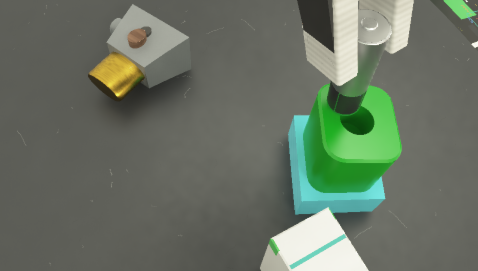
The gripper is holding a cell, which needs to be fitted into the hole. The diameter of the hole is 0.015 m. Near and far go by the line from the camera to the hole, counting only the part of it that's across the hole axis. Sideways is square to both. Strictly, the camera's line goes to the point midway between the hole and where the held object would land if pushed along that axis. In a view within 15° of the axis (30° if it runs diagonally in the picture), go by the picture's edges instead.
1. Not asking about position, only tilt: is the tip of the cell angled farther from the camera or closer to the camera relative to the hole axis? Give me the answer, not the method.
farther
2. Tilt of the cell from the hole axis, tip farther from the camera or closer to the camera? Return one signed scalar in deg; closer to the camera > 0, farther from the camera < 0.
-10
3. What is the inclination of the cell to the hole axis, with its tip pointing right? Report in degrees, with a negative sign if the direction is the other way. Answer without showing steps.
4
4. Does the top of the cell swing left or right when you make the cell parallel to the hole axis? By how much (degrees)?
right, 4 degrees
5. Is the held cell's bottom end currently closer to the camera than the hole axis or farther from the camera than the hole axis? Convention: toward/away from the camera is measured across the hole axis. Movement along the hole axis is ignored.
farther
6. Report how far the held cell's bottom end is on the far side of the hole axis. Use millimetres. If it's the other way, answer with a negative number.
3.1
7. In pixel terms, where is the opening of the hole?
(357, 119)
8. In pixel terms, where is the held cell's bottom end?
(343, 100)
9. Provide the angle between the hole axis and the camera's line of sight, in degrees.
37 degrees
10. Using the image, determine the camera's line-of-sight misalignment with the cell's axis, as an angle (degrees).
29 degrees
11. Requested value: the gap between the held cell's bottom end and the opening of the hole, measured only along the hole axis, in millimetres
2.8 mm
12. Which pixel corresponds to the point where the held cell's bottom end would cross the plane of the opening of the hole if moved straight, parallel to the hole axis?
(342, 104)
